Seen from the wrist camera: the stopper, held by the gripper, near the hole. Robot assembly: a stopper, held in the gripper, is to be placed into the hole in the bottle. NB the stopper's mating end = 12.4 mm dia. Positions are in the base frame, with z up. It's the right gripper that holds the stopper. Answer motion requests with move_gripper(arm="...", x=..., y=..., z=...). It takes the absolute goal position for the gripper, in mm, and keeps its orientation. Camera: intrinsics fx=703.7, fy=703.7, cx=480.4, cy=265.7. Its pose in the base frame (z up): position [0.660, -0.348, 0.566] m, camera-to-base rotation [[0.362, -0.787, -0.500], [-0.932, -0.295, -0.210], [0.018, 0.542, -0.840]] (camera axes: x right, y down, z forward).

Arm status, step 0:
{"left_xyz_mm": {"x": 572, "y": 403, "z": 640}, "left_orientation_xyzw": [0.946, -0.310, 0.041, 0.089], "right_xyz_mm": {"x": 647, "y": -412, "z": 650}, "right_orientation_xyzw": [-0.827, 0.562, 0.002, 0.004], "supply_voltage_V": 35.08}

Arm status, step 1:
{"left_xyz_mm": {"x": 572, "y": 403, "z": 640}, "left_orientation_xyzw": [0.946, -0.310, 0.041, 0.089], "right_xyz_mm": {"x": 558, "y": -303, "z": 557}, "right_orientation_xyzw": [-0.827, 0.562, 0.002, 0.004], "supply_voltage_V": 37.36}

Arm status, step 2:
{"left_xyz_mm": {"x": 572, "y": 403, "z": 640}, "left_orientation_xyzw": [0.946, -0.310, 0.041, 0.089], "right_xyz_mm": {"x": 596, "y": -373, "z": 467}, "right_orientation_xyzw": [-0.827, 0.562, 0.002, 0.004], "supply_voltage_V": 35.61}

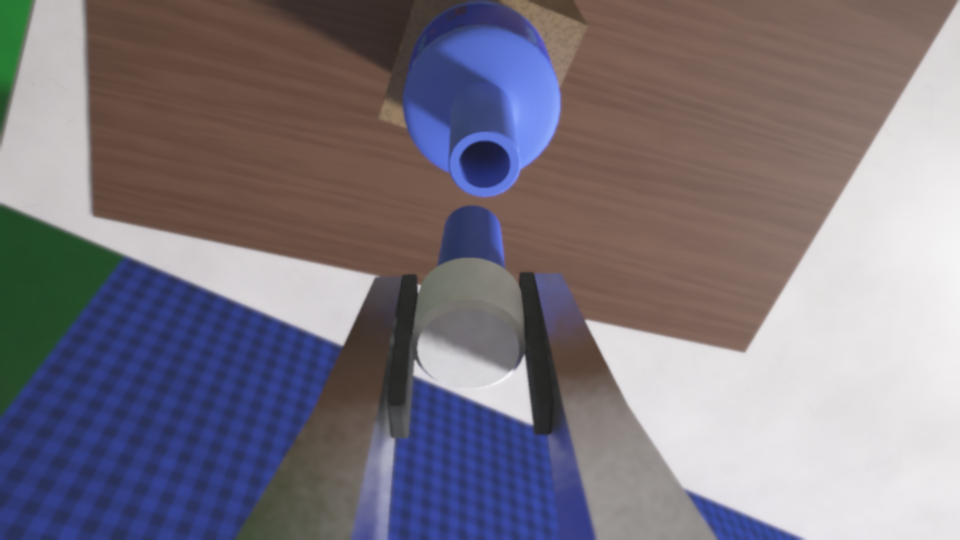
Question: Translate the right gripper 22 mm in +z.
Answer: move_gripper(arm="right", x=596, y=-373, z=489)

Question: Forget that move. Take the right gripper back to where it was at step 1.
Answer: move_gripper(arm="right", x=558, y=-303, z=557)

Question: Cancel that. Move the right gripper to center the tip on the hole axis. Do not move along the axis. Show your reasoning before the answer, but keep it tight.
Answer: Now at {"x": 596, "y": -373, "z": 467}
Move by {"x": -5, "y": -6, "z": 0}
x: 596 - 5 = 591
y: -373 - 6 = -379
z: 467 + 0 = 467
Final answer: move_gripper(arm="right", x=591, y=-379, z=467)
